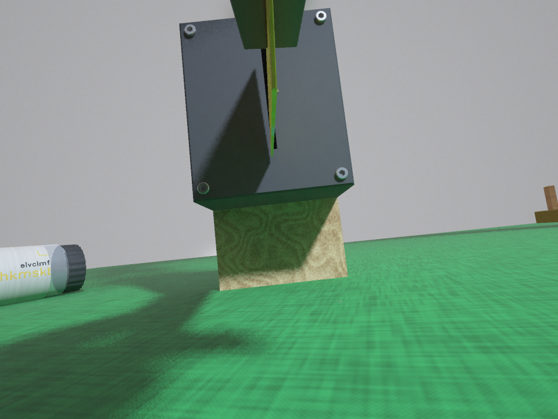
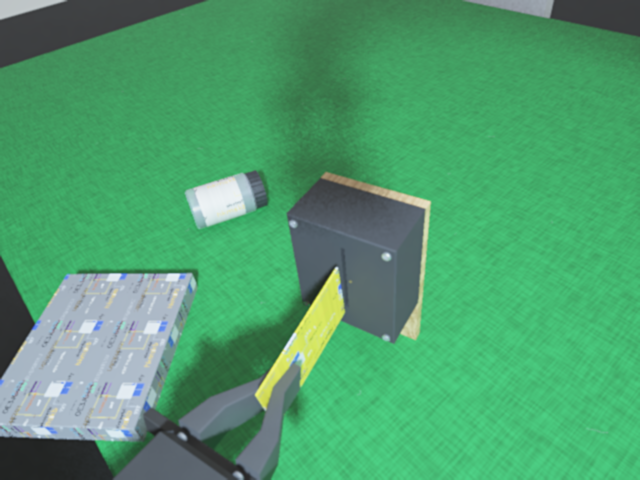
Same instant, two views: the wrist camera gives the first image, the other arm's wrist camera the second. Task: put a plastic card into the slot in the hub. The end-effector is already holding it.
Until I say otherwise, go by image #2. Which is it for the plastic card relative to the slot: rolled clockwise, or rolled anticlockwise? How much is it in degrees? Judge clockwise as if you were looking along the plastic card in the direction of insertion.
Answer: Clockwise, 4 degrees
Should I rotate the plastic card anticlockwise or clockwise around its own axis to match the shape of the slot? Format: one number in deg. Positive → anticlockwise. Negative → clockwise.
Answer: 4
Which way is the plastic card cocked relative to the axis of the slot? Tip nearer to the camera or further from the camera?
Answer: Nearer
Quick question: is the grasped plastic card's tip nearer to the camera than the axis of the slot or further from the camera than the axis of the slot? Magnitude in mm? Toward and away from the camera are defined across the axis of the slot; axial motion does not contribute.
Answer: Further, 5 mm
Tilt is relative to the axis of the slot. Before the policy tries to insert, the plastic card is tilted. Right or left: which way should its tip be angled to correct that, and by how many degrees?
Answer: Right, 5 degrees
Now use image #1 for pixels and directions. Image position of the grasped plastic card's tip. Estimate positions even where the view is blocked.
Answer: [269, 96]
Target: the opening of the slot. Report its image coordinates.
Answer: [268, 92]
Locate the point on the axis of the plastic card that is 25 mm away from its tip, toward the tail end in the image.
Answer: [268, 73]
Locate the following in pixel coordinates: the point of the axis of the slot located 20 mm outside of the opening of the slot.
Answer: [266, 67]
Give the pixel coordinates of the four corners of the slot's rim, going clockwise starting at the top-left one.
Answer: [259, 37], [264, 37], [277, 148], [271, 149]
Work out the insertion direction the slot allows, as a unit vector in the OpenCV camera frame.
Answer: [0.00, 0.10, 0.99]
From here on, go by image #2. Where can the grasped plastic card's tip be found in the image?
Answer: [341, 291]
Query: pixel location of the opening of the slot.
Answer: [344, 279]
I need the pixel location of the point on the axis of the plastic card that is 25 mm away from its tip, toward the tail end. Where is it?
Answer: [321, 322]
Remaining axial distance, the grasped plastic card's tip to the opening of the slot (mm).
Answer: 6 mm
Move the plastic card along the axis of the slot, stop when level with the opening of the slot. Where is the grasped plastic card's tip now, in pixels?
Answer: [345, 284]
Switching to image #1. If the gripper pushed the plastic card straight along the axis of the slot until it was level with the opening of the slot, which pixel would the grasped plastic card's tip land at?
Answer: [269, 102]
